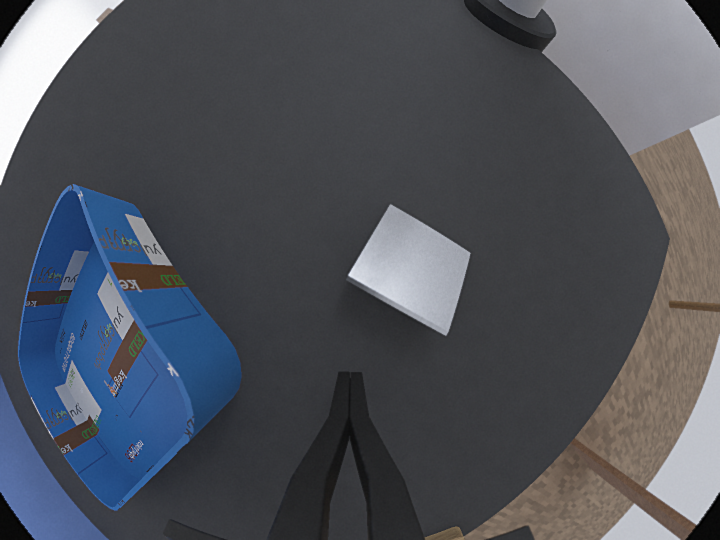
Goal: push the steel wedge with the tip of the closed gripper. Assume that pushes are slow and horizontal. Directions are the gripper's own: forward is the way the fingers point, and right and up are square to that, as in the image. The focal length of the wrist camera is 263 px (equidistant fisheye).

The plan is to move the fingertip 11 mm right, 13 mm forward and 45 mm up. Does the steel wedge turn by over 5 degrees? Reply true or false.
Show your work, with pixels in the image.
The push goes from (350, 384) to (376, 281).
In the image, it goes mostly up.
The center of mass is at (409, 275).
The push's line passes left of the center of mass.
Pushing up, left of the center of mass, turns it clockwise.
Answer: true

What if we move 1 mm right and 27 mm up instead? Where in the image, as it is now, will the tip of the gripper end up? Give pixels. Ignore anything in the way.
(351, 334)
